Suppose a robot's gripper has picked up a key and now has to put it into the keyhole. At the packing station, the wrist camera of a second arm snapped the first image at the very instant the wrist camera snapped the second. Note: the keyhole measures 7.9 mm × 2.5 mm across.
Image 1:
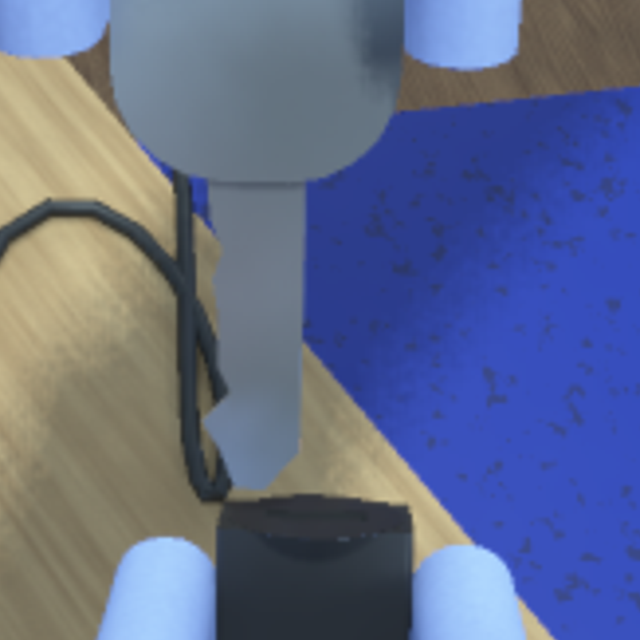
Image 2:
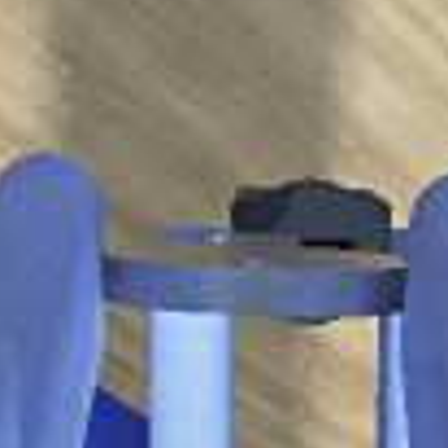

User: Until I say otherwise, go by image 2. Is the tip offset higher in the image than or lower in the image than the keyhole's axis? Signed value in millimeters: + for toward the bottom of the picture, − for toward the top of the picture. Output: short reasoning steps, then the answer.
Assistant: Tip at (255, 244), keyhole at (311, 251)
Gap along the axis ≈ 2.1 mm
Pushed straight in, it lands at (255, 242)
Its miss has a component of 9.1 px toward the top of the picture
Scale that way ≈ 10.83 px/mm
Offset = 9.1 / 10.83 = 0.8 mm
Final answer: -0.8
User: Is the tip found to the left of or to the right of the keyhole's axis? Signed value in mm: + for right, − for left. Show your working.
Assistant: Tip at (255, 244), keyhole at (311, 251)
Gap along the axis ≈ 2.1 mm
Pushed straight in, it lands at (255, 242)
Its miss has a component of 55.5 px left
Scale that way ≈ 10.7 px/mm
Offset = 55.5 / 10.7 = 5.2 mm
Final answer: -5.2
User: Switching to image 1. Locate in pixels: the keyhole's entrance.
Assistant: (316, 515)
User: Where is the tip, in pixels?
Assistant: (250, 485)
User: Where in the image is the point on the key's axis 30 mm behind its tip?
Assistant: (256, 91)
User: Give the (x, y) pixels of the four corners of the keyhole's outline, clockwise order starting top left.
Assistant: (266, 510), (366, 513), (367, 521), (264, 518)
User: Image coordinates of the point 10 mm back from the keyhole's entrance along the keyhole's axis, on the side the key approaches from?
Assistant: (319, 389)
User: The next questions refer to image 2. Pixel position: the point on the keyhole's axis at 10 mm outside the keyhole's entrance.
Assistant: (314, 260)
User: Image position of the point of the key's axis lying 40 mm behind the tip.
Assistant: (253, 284)
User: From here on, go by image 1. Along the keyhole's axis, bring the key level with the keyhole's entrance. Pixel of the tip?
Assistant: (250, 511)
